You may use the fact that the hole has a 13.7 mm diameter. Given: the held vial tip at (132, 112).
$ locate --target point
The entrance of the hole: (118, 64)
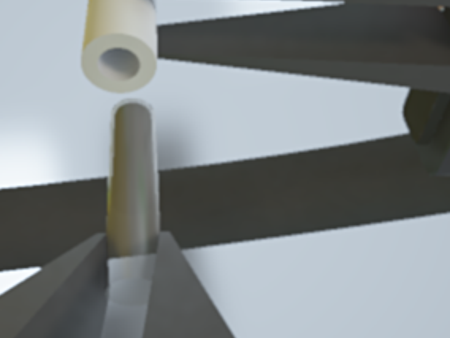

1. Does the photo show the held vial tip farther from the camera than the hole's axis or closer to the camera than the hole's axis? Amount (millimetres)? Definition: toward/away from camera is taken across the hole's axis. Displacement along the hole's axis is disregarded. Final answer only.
closer, 4.7 mm
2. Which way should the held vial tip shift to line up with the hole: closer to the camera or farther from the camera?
farther
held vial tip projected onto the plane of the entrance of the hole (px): (134, 53)
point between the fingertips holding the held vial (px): (135, 262)
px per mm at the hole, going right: 3.1
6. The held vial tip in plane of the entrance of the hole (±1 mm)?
no
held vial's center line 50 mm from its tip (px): (133, 267)
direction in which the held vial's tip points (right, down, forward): [-0.05, -0.75, 0.66]
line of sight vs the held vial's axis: 43.9°
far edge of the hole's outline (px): (118, 81)
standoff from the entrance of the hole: 26.6 mm
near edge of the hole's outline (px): (119, 47)
